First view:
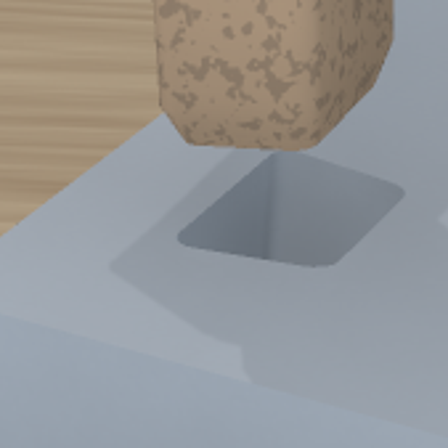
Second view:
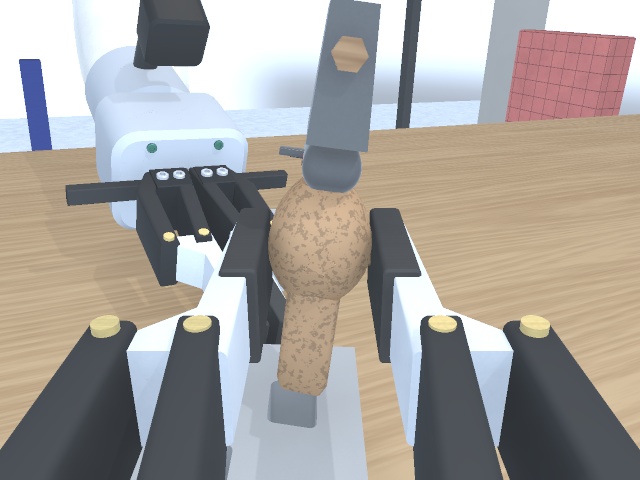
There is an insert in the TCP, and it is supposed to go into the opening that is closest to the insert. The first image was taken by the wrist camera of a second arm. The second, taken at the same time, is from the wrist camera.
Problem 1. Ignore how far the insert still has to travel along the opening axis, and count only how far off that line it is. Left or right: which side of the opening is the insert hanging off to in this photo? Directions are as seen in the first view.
left
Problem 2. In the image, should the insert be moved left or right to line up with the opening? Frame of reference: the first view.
Right
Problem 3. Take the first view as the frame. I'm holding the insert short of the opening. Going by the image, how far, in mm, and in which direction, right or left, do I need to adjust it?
2 mm, right
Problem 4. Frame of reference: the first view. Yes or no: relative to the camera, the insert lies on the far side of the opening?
Yes
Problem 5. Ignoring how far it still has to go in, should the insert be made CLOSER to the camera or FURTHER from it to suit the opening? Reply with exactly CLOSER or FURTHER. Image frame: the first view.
CLOSER
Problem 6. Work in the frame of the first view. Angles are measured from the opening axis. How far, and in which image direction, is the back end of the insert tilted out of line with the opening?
6° to the left
